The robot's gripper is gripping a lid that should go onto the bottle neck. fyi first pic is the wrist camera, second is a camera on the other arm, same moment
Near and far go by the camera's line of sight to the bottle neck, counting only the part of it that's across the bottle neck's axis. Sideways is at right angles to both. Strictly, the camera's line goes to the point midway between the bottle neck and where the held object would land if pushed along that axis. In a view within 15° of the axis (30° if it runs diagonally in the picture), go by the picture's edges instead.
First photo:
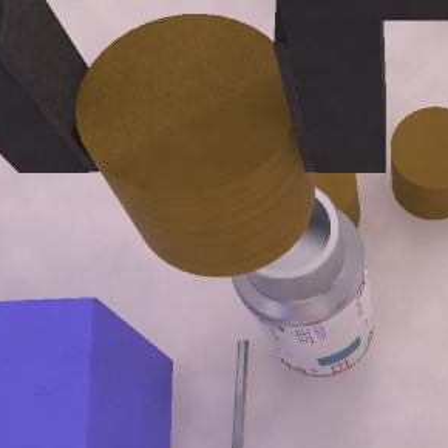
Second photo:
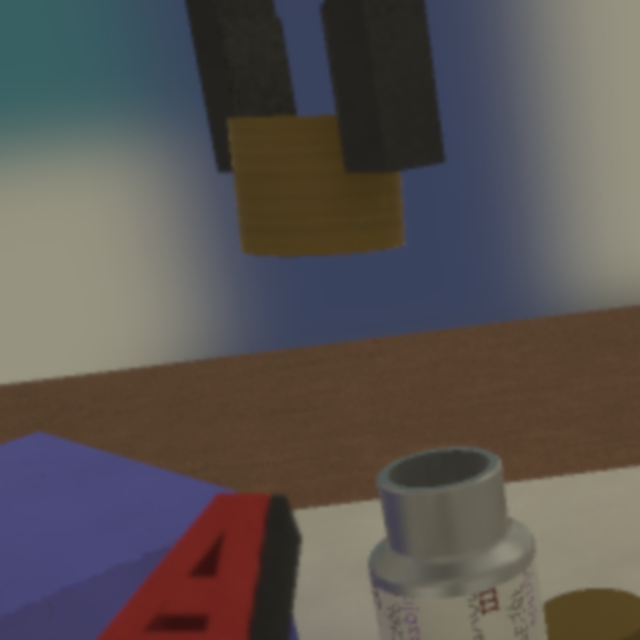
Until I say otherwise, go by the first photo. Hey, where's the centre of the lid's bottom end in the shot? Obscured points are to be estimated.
(225, 197)

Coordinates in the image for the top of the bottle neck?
(285, 228)

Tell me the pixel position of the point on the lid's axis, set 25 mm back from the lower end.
(194, 118)

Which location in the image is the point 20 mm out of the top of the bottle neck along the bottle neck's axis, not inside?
(274, 197)

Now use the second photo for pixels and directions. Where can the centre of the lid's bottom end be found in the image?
(324, 247)

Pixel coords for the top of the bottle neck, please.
(438, 468)

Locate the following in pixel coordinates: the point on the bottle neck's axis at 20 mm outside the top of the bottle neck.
(427, 396)

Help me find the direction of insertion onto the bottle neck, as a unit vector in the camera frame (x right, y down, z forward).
[0.11, 0.93, 0.35]

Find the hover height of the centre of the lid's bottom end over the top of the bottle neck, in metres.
0.0637 m

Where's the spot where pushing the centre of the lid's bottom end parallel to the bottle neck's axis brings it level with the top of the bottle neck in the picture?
(367, 495)

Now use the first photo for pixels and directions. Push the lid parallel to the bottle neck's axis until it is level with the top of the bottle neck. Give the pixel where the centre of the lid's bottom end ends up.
(276, 298)

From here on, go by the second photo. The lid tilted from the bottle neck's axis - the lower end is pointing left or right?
left

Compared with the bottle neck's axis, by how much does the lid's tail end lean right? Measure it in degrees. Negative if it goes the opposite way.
5

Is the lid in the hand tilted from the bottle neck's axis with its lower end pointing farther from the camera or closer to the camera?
closer

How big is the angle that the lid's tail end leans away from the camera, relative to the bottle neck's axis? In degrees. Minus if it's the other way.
3

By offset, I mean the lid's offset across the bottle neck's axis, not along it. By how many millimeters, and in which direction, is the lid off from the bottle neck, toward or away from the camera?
11.4 mm toward the camera

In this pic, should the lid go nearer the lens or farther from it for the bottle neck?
Farther

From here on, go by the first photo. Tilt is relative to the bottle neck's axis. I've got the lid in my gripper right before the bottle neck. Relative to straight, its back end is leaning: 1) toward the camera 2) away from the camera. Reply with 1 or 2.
2
